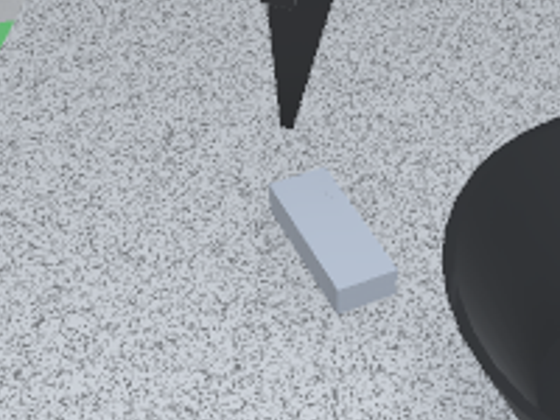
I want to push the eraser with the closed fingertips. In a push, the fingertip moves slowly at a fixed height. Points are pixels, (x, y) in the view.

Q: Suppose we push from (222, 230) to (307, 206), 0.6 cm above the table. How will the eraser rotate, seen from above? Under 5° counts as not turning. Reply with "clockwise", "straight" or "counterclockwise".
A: clockwise
